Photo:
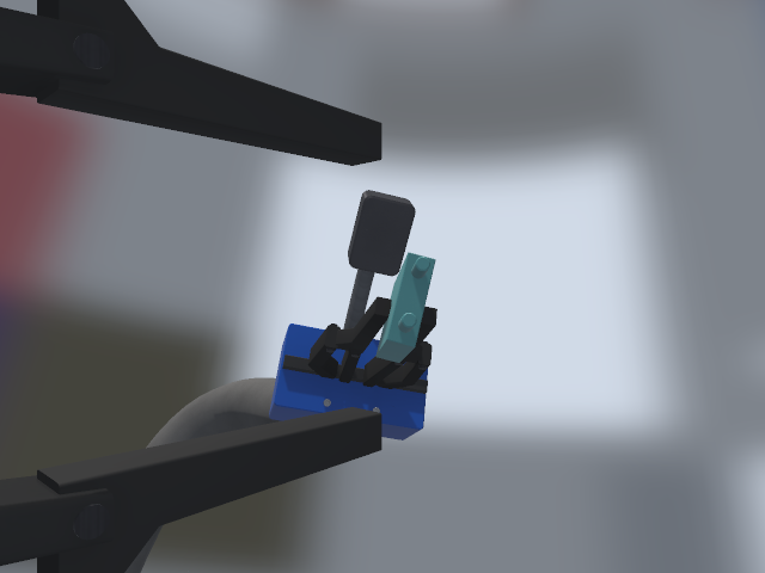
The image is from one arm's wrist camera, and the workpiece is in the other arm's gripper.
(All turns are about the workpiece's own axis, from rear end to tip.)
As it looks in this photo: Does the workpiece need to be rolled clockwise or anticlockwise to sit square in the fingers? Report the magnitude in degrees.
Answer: 5° anticlockwise
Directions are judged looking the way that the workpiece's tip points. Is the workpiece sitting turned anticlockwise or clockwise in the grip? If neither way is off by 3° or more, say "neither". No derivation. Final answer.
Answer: anticlockwise
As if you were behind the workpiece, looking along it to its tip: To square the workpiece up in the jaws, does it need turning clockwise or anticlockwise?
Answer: clockwise
